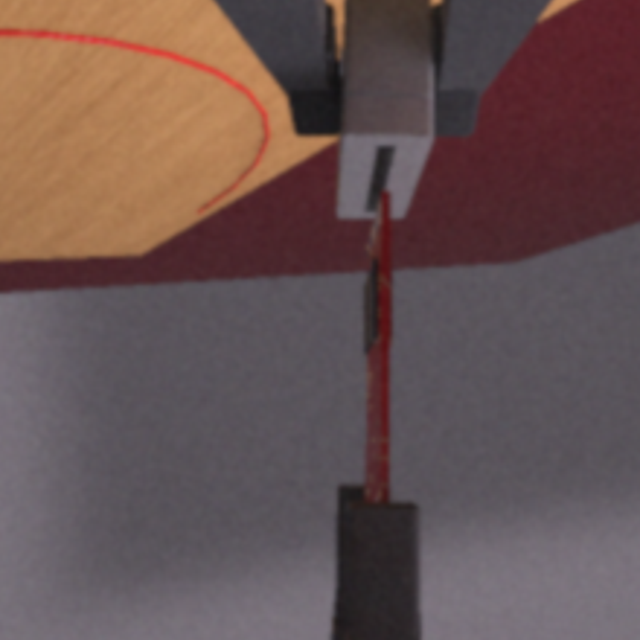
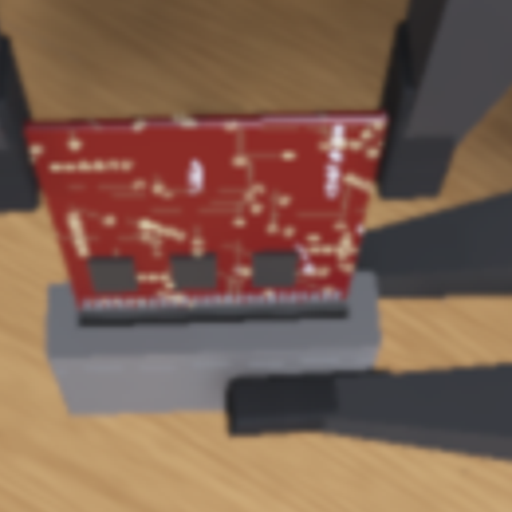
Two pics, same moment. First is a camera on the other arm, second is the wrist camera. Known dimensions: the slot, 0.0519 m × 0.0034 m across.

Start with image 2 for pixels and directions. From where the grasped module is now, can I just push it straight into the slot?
Yes. It's lined up and straight, so guide it straight in.
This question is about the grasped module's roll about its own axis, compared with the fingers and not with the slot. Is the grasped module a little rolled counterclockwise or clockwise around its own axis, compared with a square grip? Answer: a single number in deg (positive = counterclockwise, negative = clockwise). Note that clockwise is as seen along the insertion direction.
0
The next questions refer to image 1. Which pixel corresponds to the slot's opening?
[378, 183]
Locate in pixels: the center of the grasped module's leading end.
[378, 221]
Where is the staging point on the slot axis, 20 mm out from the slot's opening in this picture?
[377, 282]
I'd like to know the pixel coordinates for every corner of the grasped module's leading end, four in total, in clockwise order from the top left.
[381, 191], [390, 191], [375, 245], [367, 245]
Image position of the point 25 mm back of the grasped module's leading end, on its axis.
[377, 349]
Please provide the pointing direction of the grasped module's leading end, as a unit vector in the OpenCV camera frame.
[0.01, -0.96, 0.29]
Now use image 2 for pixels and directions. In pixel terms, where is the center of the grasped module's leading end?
[212, 299]
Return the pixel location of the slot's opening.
[212, 314]
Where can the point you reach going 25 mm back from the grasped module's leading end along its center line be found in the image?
[210, 247]
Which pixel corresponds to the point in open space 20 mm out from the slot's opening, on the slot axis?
[211, 275]
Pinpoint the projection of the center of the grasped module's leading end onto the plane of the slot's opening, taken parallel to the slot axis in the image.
[212, 314]
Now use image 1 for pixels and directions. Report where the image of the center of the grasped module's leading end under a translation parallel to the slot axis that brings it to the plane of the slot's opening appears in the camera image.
[378, 183]
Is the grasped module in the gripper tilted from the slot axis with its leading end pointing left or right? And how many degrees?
0°
